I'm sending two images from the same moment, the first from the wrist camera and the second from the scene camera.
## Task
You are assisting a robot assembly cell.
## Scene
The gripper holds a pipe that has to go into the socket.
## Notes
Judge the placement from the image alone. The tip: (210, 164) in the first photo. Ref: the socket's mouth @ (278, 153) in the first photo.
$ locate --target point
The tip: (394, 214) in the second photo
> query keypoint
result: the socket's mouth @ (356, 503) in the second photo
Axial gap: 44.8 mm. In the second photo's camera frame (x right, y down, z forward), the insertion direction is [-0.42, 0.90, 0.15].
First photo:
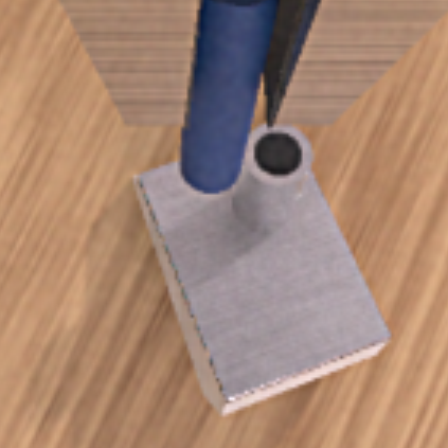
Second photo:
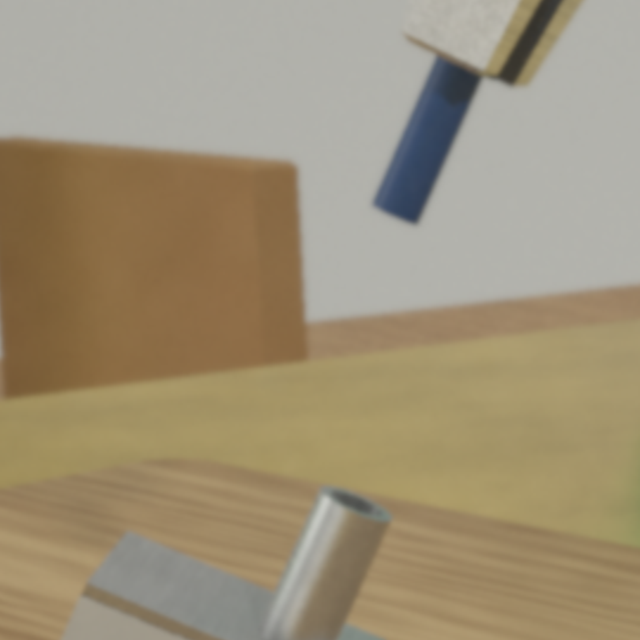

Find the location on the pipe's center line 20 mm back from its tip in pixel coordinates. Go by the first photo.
(219, 101)

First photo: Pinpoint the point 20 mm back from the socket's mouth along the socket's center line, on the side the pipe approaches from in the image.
(291, 107)

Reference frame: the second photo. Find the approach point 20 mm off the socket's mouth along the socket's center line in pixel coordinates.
(404, 396)

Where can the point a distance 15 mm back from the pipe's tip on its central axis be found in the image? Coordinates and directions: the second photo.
(429, 135)

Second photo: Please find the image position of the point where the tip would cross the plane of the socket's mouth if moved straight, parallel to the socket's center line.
(294, 444)

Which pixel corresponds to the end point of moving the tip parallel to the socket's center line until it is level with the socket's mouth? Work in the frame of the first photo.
(195, 260)

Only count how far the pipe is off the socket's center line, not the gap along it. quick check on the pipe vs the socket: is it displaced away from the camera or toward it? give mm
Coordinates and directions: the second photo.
away from the camera, 22.5 mm

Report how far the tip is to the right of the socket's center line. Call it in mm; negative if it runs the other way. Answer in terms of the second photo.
-13.9

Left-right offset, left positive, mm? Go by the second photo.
13.9 mm

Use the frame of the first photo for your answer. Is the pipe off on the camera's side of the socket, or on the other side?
the camera's side
